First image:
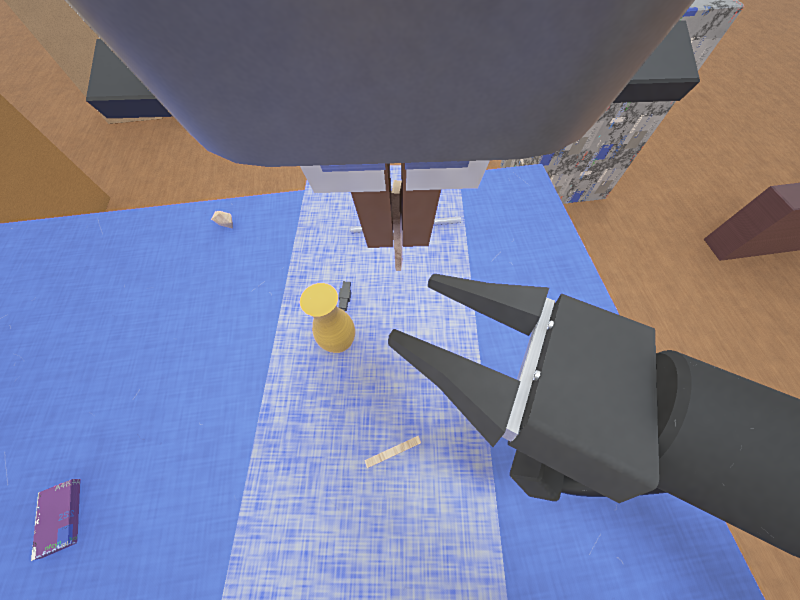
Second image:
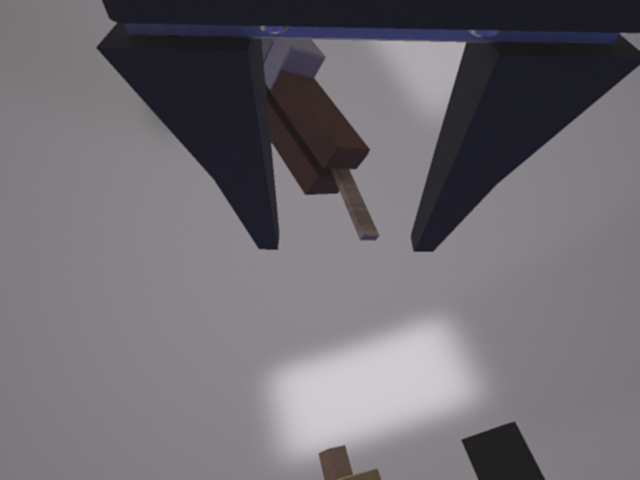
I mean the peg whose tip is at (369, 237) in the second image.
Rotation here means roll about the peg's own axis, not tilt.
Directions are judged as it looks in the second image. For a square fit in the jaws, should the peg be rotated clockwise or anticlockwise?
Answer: Clockwise
